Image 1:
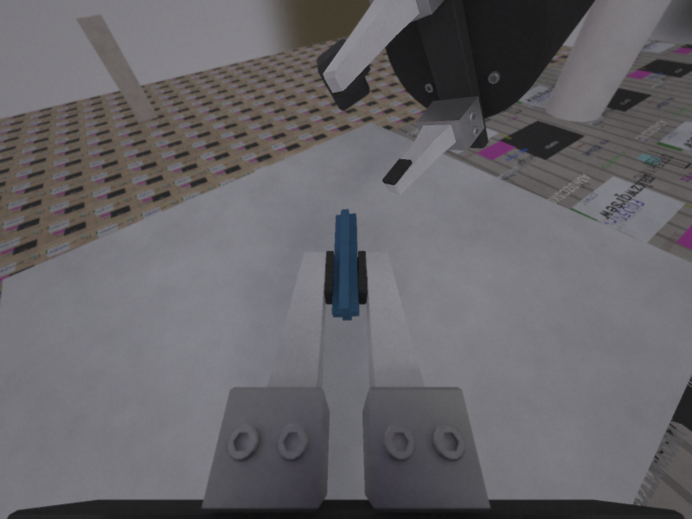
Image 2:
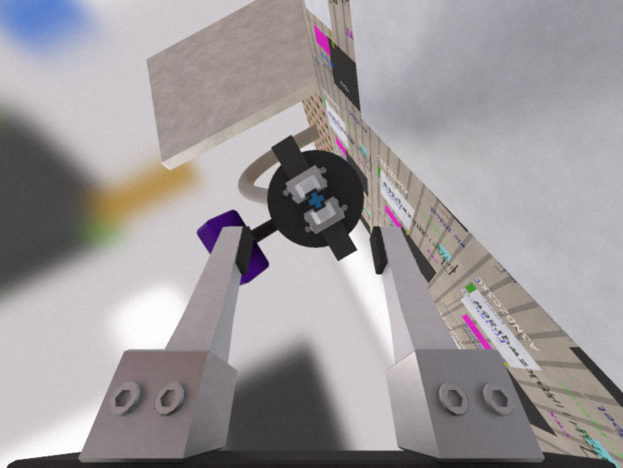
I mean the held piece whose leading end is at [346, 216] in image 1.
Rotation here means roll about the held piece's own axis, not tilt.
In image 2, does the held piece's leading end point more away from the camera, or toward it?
Toward
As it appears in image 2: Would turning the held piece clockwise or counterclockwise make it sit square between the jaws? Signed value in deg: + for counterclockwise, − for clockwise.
8
